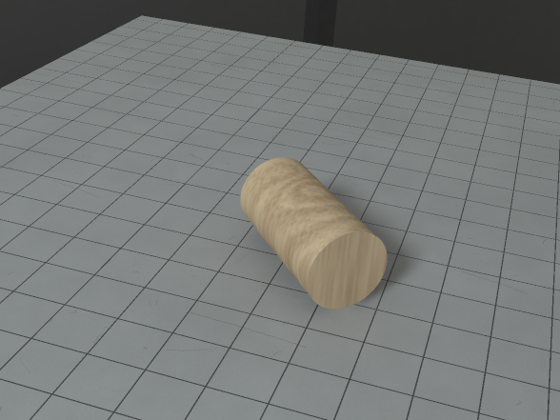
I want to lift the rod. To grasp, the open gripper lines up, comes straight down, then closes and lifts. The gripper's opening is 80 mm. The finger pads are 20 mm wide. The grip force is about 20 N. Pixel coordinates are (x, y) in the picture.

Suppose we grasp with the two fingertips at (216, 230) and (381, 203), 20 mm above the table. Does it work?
Yes
